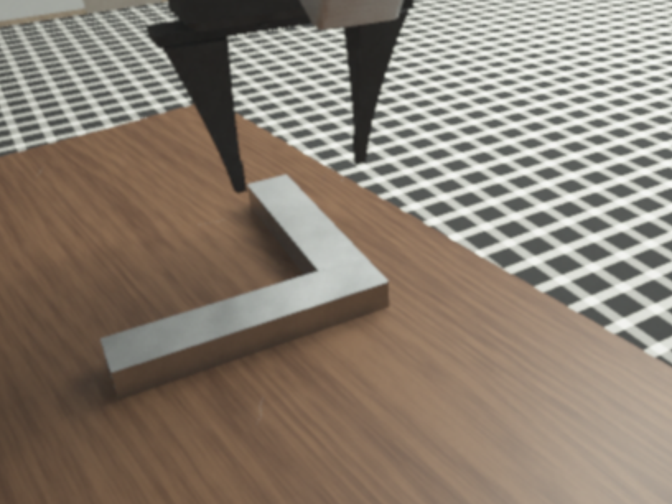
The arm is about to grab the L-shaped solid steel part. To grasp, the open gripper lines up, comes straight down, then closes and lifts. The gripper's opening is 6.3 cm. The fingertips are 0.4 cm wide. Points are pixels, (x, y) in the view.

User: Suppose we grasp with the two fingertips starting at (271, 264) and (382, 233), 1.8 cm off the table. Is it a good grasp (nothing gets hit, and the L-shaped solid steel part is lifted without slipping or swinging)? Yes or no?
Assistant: No
